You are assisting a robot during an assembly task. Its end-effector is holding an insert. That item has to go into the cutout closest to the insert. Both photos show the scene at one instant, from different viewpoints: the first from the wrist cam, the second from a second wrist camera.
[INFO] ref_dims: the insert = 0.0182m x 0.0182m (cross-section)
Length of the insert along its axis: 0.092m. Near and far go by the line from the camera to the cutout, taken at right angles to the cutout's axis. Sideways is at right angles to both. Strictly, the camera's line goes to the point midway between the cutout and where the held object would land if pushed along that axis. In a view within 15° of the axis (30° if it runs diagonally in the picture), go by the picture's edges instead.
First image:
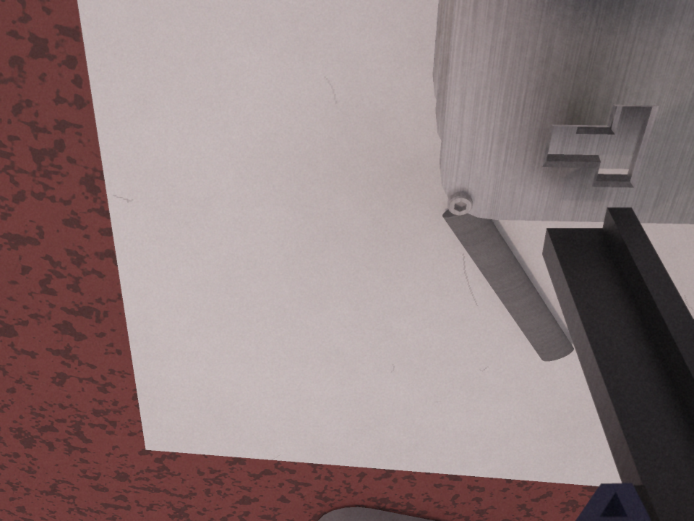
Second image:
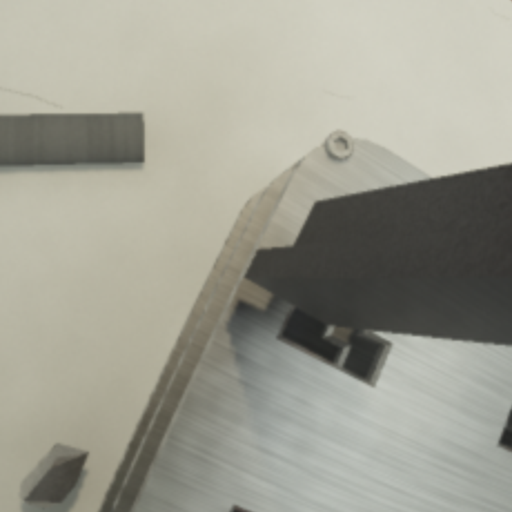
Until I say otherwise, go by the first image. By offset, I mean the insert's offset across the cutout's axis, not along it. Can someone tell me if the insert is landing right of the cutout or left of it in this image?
It's landing left of it.
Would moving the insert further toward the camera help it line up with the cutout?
Yes
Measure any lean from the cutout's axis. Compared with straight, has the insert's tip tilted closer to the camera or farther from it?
Farther from the camera.
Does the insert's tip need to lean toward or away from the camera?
It needs to lean toward the camera.
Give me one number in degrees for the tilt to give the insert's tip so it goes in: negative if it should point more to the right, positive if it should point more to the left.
-5°
